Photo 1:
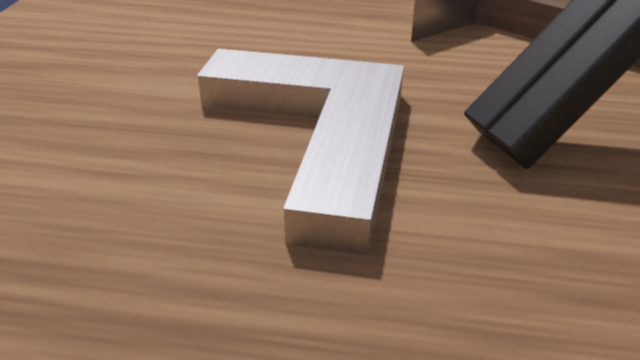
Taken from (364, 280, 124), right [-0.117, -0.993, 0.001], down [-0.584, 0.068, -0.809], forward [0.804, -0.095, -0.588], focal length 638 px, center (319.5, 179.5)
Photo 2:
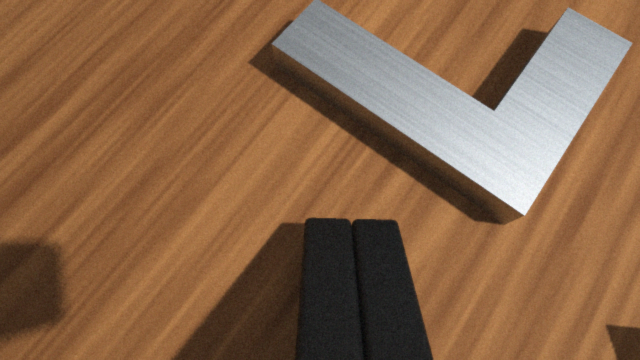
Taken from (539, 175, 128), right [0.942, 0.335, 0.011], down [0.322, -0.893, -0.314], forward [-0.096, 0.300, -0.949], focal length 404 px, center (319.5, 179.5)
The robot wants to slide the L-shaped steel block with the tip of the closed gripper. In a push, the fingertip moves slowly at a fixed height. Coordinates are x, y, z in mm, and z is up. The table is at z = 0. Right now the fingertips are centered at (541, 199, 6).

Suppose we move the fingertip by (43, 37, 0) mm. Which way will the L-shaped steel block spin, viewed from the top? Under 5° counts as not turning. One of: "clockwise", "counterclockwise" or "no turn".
counterclockwise

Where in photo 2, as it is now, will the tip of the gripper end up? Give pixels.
(511, 173)

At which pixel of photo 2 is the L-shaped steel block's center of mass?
(458, 99)
